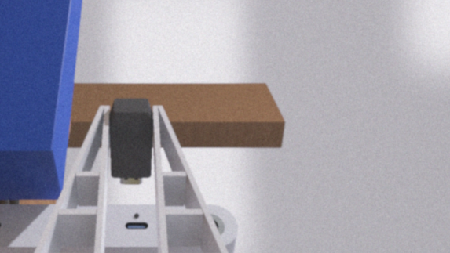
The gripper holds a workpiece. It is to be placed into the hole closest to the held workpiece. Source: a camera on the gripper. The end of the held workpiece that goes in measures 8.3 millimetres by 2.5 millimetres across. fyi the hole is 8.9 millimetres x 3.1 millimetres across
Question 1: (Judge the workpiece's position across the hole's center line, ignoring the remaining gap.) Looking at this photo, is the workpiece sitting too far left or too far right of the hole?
It's sitting too far left.
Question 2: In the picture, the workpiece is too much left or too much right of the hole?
Too much left
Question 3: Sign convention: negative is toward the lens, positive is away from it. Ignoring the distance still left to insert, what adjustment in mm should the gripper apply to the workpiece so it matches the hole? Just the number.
-2.8
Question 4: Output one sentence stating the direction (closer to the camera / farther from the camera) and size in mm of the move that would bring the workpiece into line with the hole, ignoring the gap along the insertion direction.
Move it 2.8 mm closer to the camera.
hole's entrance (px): [136, 225]
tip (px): [131, 182]
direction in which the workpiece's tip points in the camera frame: [0.00, 0.82, 0.57]
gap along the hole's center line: 20.8 mm
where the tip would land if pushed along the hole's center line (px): [131, 219]
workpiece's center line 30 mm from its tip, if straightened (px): [131, 120]
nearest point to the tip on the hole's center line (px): [137, 188]
